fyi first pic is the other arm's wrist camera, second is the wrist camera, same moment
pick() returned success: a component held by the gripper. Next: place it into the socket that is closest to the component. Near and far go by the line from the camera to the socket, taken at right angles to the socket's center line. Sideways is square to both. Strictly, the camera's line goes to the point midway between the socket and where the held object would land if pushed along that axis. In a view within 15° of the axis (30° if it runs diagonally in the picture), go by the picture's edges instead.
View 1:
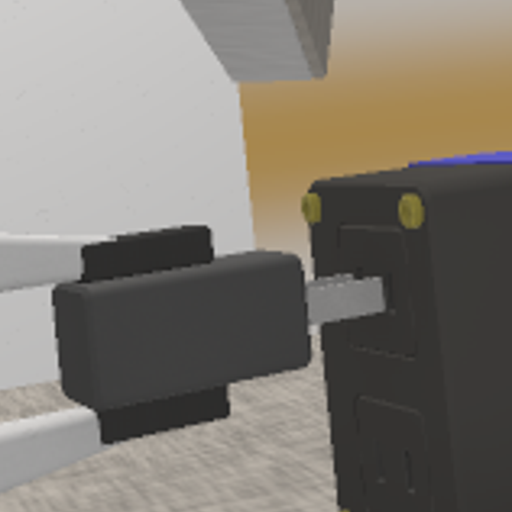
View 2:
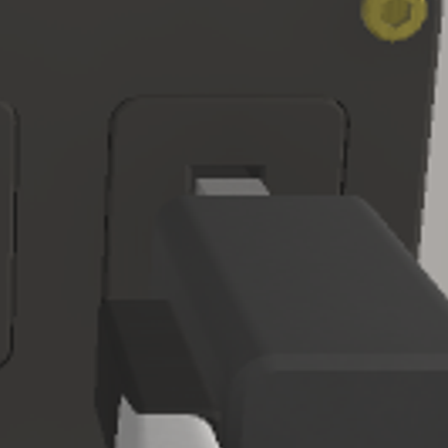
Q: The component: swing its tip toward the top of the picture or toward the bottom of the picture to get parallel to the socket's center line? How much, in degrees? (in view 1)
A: 0°
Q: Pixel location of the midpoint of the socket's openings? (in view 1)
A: (374, 289)
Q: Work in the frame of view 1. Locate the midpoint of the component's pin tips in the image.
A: (368, 291)
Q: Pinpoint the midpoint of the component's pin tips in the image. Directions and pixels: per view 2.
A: (224, 243)
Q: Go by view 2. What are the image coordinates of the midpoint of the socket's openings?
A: (222, 237)
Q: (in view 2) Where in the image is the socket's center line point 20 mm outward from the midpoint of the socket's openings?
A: (263, 312)
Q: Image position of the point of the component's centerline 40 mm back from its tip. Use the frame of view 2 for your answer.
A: (319, 414)
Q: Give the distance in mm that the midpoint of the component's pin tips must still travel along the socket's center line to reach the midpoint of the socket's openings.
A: 1.4 mm
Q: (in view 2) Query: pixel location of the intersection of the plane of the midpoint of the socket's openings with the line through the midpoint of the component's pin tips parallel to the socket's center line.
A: (221, 238)
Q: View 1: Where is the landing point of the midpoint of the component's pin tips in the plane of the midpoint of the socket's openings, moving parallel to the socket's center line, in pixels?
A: (375, 290)
